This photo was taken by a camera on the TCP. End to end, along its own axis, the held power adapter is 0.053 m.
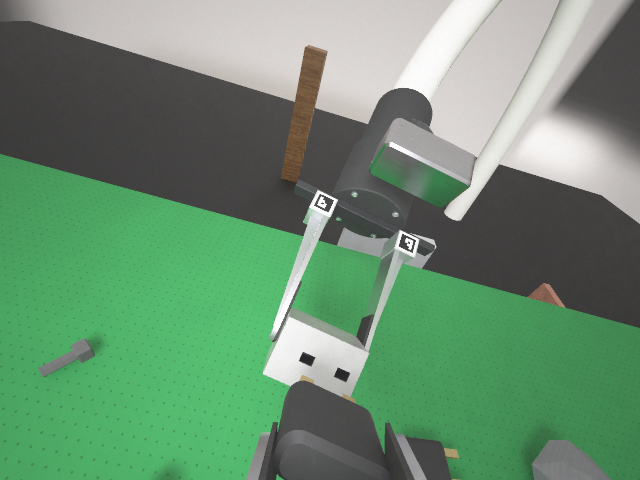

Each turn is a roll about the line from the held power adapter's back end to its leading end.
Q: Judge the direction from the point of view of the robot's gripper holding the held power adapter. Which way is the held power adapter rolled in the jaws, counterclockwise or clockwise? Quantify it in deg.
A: 24° clockwise
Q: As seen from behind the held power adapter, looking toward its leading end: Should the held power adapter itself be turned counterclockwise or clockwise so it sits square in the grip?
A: Counterclockwise
